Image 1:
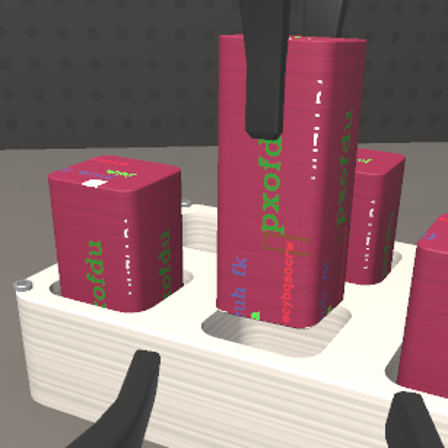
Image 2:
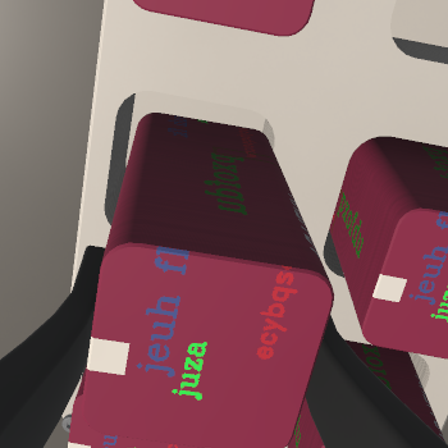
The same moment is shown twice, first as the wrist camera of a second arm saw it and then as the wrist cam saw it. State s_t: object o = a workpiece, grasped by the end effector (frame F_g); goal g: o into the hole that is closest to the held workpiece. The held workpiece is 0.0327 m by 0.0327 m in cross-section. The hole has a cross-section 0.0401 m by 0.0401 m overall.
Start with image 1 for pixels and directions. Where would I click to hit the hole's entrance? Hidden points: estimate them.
(278, 319)
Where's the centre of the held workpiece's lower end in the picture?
(281, 303)
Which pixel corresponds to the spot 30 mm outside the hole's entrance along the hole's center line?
(282, 229)
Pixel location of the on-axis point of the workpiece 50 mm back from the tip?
(289, 141)
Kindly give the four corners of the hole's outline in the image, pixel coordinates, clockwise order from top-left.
(191, 330), (249, 284), (358, 309), (312, 363)
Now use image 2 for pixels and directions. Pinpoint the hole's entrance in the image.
(186, 176)
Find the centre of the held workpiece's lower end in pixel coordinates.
(194, 184)
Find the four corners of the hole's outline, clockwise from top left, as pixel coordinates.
(120, 84), (281, 115), (247, 259), (100, 232)
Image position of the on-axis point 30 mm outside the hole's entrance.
(177, 222)
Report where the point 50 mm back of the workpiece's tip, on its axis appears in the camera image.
(198, 273)
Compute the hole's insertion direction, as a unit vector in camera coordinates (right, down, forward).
[0.07, -0.42, 0.90]
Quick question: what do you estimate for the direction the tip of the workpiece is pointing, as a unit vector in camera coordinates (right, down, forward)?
[0.00, -0.41, 0.91]
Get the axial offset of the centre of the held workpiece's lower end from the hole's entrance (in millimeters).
4.6 mm
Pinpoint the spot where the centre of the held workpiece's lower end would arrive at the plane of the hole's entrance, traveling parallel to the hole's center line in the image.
(195, 177)
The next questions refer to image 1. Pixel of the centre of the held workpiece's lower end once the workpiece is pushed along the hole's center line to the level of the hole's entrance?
(280, 316)
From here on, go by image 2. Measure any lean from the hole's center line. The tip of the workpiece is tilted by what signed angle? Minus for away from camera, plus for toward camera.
-2°
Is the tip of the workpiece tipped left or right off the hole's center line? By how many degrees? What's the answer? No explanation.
left, 4°
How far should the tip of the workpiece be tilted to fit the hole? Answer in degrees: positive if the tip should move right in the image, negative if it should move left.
+4°
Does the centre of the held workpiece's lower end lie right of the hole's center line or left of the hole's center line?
right
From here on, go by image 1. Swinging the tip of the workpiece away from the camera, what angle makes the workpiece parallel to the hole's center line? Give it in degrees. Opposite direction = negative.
+4
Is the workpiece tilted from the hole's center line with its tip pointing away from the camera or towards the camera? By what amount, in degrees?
towards, 4°
